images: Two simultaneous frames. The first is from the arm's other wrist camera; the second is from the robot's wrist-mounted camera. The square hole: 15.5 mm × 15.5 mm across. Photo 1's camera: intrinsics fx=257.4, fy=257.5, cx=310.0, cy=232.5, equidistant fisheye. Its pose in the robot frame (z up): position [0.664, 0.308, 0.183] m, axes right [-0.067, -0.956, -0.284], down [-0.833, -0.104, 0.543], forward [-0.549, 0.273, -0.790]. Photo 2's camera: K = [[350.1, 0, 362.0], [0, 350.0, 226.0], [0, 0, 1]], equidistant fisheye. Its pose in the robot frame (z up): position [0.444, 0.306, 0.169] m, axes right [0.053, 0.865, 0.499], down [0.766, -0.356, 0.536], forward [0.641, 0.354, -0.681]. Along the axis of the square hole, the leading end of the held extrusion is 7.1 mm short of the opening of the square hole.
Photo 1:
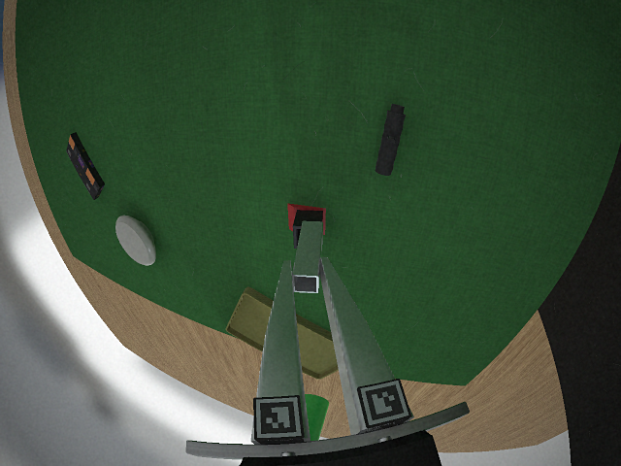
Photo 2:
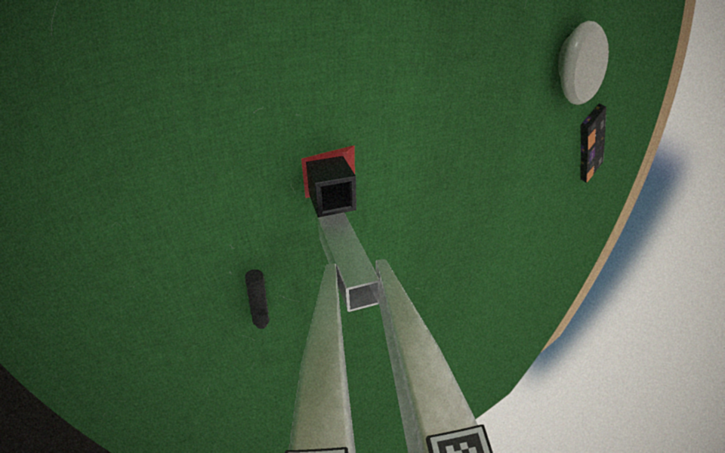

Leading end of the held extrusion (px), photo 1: (312, 229)
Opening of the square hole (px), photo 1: (307, 238)
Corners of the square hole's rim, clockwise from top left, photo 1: (297, 229), (317, 230), (317, 246), (297, 245)
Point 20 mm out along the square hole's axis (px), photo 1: (304, 254)
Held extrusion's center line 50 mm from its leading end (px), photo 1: (305, 280)
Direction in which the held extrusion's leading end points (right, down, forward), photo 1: [0.09, -0.60, 0.80]
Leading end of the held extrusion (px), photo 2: (332, 226)
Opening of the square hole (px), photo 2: (336, 197)
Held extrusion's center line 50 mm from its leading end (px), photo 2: (361, 291)
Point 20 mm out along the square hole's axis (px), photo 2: (347, 219)
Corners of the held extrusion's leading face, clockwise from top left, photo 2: (317, 217), (344, 212), (346, 234), (319, 240)
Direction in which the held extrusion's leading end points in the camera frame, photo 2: [-0.32, -0.55, 0.77]
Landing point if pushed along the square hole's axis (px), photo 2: (328, 219)
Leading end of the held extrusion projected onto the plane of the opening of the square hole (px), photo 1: (313, 224)
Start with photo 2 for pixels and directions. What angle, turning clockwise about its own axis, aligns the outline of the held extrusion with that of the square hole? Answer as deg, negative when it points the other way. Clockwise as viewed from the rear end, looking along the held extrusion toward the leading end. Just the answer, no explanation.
0
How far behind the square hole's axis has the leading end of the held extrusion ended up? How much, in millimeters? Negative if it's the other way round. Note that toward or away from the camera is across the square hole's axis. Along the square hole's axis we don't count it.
11.0
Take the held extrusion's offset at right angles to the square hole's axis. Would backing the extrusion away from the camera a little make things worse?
Yes
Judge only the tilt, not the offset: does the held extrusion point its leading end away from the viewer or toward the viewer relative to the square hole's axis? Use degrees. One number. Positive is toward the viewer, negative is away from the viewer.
-2
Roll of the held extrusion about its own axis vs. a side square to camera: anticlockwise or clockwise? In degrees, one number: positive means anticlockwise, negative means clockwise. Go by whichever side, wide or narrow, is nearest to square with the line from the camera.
-15
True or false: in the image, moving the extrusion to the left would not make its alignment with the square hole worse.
False
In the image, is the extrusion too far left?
Yes
